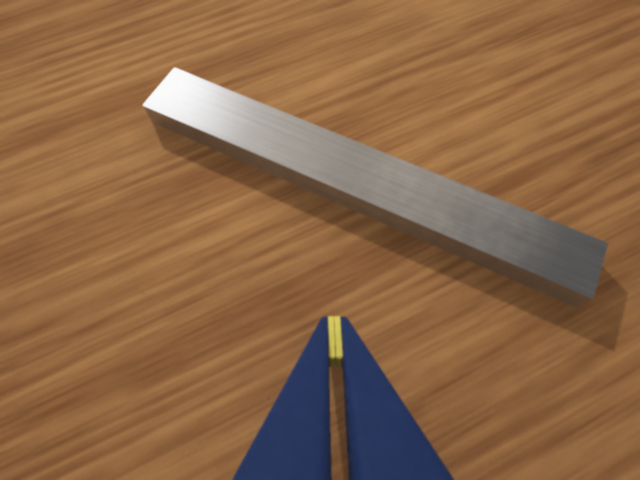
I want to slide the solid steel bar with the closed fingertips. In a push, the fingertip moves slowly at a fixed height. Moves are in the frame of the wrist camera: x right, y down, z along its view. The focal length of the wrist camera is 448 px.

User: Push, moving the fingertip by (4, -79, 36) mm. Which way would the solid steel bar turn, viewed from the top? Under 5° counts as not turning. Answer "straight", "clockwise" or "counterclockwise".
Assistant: clockwise
